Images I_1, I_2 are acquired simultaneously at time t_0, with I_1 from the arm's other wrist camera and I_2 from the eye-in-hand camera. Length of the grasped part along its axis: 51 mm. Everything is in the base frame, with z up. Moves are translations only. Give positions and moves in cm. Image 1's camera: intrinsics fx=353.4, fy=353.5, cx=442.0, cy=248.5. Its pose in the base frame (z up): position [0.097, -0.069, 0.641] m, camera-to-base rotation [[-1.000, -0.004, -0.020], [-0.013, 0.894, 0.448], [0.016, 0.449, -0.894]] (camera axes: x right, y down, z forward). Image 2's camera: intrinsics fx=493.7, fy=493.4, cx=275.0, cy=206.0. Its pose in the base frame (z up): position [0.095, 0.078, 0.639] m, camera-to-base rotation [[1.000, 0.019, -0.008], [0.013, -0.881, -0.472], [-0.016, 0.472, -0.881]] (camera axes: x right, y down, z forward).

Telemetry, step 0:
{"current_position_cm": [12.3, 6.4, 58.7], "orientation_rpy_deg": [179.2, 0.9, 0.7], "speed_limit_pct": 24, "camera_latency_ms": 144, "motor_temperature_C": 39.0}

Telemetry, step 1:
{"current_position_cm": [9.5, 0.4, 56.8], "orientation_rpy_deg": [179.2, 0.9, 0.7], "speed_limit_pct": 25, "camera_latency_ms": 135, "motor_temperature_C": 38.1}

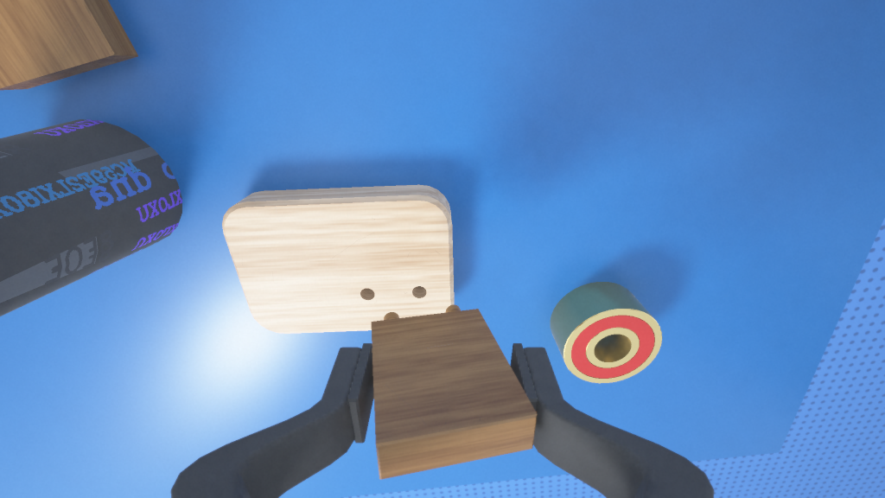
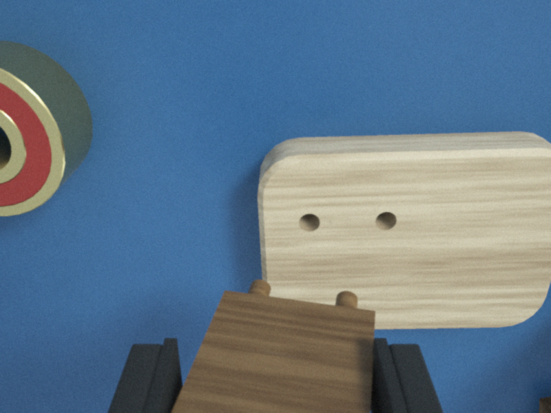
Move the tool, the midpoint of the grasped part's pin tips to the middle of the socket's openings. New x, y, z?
[10.7, 1.1, 54.6]
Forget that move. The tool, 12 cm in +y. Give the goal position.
[9.5, 12.4, 56.8]
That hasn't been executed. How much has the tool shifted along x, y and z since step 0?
[-2.8, -6.0, -1.9]
